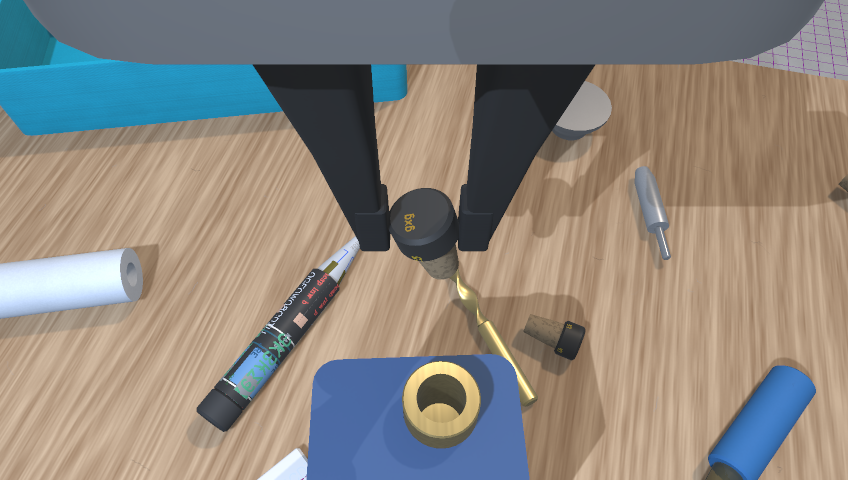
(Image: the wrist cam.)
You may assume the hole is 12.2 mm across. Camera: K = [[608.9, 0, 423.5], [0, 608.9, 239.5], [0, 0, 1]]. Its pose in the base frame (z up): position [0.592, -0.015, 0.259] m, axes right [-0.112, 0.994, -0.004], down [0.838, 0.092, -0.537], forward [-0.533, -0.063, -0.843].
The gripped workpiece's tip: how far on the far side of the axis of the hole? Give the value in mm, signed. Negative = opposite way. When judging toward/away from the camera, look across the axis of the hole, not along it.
33

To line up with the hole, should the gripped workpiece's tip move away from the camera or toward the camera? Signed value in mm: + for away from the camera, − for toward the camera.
-33

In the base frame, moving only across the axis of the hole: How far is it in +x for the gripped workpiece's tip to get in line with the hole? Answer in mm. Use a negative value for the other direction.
33

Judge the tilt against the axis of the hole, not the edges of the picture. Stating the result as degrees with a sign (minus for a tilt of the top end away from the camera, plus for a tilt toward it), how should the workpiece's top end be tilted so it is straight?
-2°

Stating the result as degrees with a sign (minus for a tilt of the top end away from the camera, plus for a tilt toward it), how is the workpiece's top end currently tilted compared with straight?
+2°

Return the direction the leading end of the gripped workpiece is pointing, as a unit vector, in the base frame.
[-0.04, 0.24, -0.97]

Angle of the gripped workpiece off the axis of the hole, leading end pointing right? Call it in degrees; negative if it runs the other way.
14

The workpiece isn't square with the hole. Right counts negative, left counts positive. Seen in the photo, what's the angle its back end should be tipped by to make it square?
-14°

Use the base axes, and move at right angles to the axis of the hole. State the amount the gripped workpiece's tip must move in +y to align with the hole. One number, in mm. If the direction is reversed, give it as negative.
3

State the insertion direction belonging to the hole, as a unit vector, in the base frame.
[0.00, 0.00, -1.00]

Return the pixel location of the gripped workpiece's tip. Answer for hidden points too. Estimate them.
(442, 264)

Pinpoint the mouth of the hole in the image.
(441, 397)

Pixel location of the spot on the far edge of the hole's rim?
(442, 373)

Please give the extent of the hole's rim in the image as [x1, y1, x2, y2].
[416, 373, 466, 422]

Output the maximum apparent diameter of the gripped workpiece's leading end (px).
33 px

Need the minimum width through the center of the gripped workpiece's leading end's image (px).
28 px

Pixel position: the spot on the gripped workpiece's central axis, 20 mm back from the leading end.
(424, 224)

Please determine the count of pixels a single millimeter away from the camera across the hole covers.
4.0

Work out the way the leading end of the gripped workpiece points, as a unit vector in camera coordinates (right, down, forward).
[0.24, 0.51, 0.83]

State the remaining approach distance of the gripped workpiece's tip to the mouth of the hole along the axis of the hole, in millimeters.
8 mm

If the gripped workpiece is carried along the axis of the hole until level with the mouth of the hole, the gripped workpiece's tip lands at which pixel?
(442, 279)

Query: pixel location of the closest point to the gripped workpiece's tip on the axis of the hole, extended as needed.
(442, 386)

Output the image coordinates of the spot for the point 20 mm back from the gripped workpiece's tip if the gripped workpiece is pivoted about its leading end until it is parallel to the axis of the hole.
(444, 222)
